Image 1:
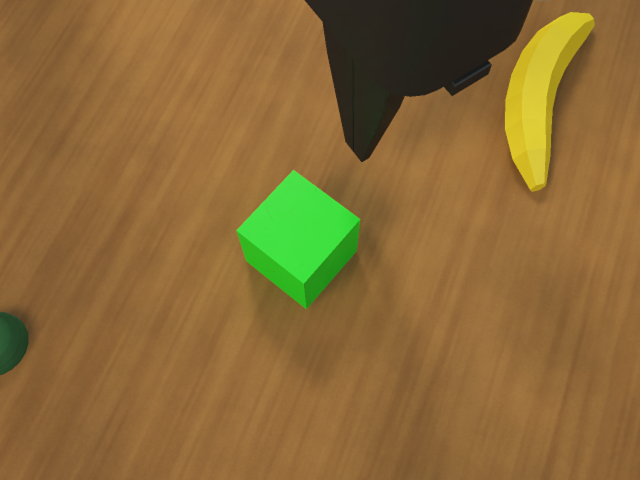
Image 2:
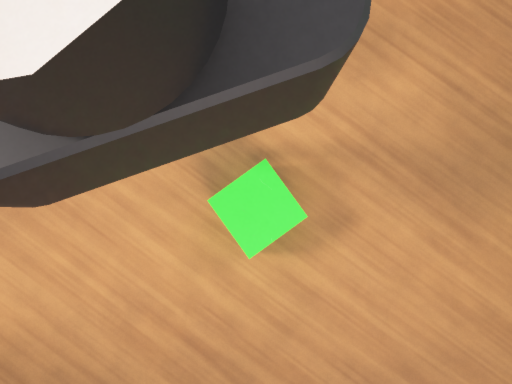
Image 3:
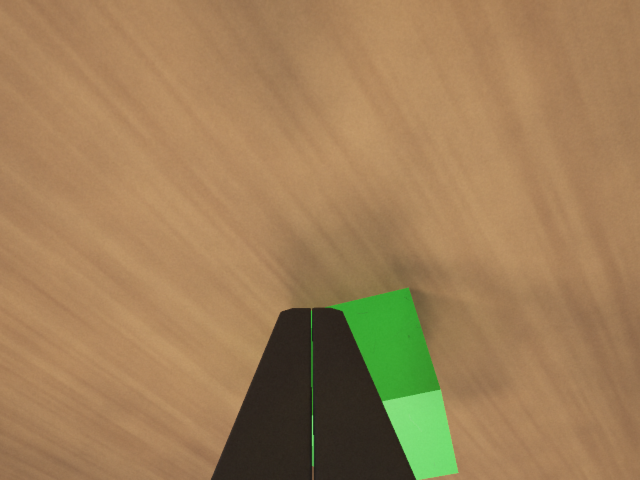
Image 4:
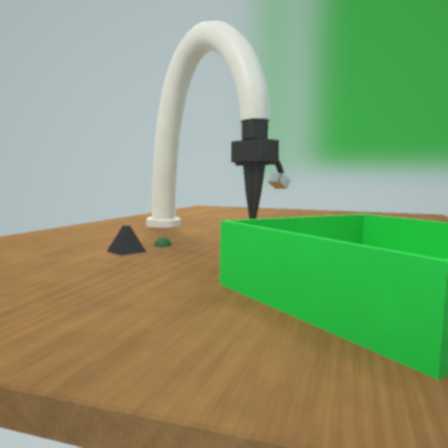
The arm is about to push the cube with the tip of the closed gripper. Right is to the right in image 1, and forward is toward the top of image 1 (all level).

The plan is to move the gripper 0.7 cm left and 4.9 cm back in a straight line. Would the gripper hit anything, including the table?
Yes
